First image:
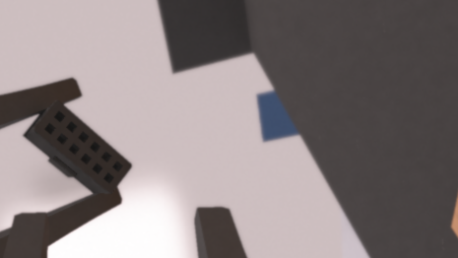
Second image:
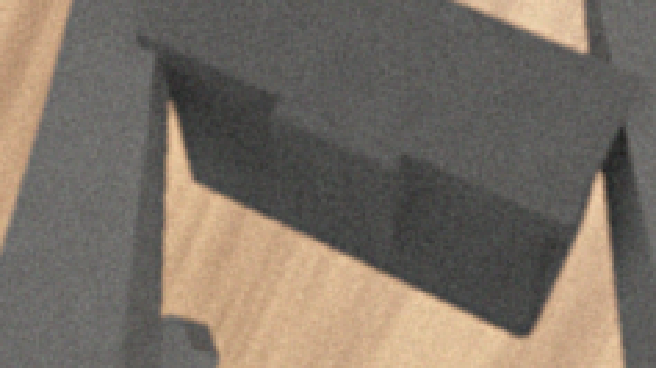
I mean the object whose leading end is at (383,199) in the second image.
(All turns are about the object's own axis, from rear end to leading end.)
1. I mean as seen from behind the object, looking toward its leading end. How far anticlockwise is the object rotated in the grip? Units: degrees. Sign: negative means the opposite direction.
-29
